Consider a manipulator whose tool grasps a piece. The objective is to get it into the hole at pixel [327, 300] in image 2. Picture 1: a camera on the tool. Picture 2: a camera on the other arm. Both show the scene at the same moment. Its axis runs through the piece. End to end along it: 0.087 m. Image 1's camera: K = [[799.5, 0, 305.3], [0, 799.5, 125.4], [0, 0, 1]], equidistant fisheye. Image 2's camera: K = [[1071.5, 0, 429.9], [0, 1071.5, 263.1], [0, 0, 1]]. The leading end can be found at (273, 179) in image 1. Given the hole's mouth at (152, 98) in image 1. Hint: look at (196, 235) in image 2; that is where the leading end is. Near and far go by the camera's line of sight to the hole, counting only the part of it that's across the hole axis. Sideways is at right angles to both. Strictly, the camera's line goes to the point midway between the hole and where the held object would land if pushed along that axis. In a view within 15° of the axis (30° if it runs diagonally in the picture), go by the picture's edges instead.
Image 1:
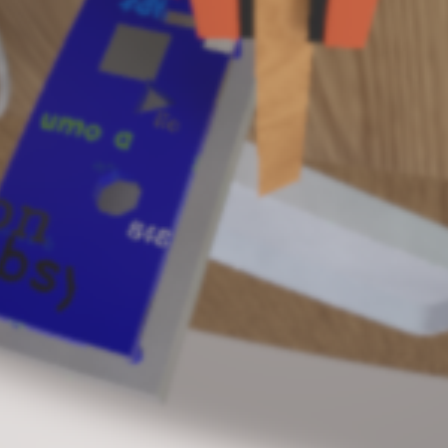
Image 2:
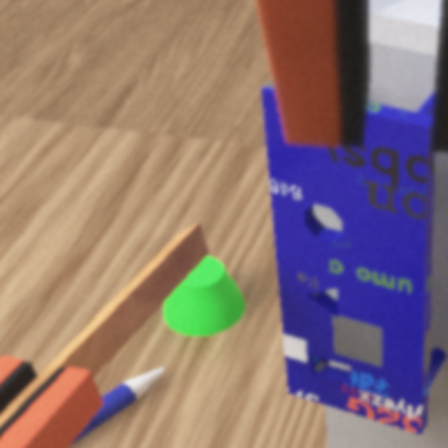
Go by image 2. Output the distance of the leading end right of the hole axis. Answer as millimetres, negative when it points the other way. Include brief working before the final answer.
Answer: Leading end at (196, 235), hole at (327, 300)
Gap along the axis ≈ 6.5 mm
Pushed straight in, it lands at (209, 221)
Its miss has a component of 140.5 px left
Scale that way ≈ 3.8 px/mm
Offset = 140.5 / 3.8 = 37.0 mm
So: -37.0
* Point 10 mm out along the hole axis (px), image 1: (147, 75)
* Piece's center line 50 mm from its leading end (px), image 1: (276, 46)
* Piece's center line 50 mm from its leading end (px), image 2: (79, 357)
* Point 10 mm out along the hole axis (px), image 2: (310, 323)
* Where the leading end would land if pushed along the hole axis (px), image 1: (273, 191)

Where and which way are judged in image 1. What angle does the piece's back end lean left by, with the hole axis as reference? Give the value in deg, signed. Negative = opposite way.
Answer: 0
